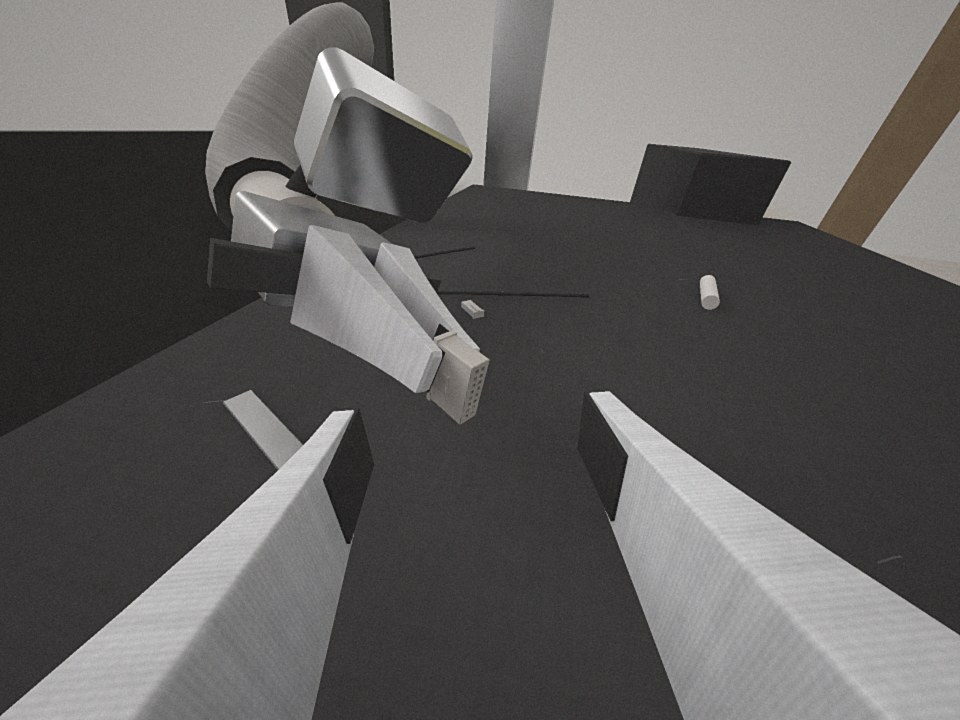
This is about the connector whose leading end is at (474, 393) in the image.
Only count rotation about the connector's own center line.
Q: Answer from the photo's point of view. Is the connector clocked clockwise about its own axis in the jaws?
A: No
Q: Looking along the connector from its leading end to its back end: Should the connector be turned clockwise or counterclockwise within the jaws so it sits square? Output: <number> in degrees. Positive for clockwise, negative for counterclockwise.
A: 17
